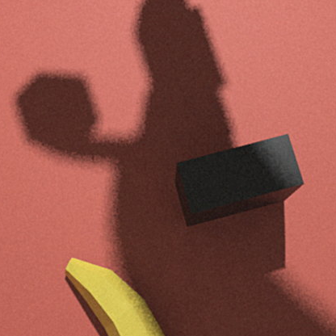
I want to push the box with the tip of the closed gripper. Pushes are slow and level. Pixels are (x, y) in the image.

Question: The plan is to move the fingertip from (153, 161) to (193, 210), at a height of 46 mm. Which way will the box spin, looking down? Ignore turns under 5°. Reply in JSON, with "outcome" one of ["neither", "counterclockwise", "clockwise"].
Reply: {"outcome": "counterclockwise"}

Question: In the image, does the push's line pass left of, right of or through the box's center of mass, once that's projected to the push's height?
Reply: Left of it

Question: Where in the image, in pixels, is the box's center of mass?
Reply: (234, 183)

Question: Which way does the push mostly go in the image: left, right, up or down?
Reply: down
